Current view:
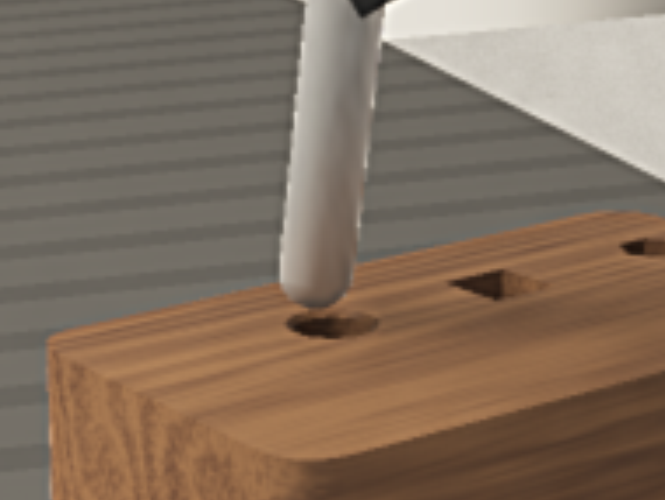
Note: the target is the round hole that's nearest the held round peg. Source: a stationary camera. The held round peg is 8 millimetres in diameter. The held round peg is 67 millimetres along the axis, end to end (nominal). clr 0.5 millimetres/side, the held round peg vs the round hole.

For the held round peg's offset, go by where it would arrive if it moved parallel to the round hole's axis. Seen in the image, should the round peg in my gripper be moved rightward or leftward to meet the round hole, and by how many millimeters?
Rightward, 2.2 mm
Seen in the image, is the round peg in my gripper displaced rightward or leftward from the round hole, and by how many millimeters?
Leftward, 2.2 mm
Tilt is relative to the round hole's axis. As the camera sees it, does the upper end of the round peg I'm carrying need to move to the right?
No
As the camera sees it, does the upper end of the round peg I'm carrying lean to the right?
Yes
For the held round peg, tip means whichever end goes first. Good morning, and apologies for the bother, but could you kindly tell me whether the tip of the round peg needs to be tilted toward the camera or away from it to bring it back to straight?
Toward
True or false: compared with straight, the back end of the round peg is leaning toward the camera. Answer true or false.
true
